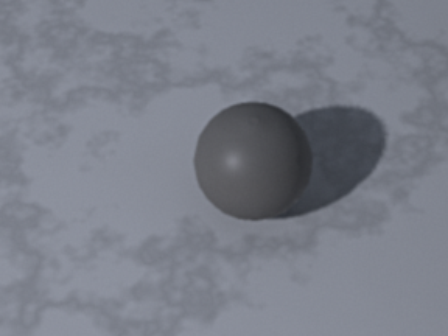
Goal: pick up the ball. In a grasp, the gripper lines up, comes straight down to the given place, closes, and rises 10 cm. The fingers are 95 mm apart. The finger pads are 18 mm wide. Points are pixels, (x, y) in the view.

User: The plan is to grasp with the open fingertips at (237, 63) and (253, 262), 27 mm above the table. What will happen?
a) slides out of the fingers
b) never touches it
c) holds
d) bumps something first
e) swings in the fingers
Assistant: c
